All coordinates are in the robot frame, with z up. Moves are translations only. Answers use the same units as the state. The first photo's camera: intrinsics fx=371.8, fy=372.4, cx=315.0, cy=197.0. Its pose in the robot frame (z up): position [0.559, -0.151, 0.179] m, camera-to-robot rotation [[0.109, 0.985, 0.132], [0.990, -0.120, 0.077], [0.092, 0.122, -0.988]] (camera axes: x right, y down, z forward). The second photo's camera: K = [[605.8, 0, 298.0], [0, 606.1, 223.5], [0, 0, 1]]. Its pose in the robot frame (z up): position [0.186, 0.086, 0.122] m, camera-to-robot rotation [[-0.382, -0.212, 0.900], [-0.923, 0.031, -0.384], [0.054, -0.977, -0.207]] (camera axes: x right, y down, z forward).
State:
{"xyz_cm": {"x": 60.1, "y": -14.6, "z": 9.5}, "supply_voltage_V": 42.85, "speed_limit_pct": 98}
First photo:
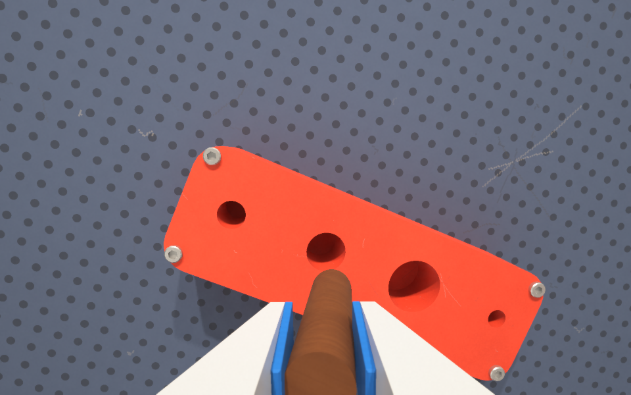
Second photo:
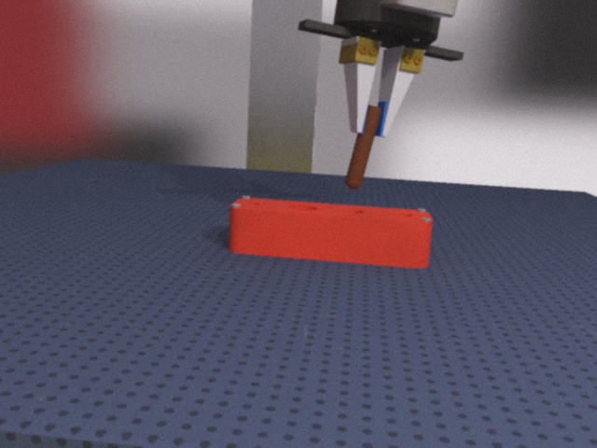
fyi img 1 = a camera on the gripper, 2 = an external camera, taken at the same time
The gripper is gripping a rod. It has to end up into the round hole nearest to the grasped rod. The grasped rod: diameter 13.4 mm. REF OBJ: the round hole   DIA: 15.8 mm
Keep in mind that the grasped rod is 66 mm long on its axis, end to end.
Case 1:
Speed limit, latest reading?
98%

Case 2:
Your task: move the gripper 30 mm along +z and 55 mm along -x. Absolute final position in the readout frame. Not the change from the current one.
{"x": 54.6, "y": -14.6, "z": 12.5}

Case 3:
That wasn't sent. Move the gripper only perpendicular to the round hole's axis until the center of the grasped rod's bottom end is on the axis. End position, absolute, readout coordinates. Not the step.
{"x": 59.4, "y": -14.5, "z": 9.5}
